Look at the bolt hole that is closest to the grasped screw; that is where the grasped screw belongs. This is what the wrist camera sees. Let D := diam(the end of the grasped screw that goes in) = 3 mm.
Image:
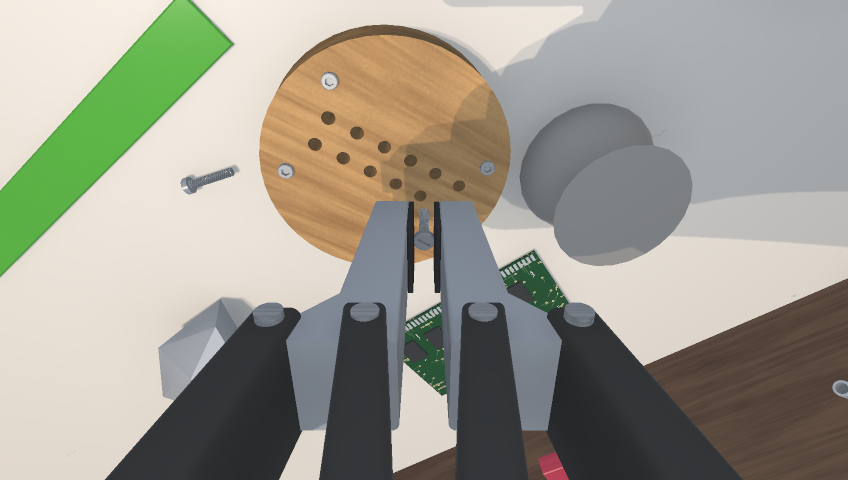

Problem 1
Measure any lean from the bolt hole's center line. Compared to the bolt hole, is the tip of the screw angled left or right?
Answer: Right.
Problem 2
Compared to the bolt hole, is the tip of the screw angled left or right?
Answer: Right.
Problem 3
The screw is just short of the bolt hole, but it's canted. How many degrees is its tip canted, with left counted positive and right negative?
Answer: -5°
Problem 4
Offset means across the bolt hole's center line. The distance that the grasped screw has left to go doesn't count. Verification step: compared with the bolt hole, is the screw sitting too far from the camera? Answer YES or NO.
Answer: NO
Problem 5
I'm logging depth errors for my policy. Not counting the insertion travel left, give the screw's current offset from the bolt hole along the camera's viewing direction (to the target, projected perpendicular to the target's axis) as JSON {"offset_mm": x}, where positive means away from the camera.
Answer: {"offset_mm": -2}
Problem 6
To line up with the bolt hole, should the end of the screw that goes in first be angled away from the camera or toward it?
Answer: toward
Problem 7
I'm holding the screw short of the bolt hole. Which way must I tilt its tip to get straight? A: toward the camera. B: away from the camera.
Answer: A
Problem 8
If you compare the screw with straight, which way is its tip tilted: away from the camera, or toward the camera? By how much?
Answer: Away from the camera, 4 degrees
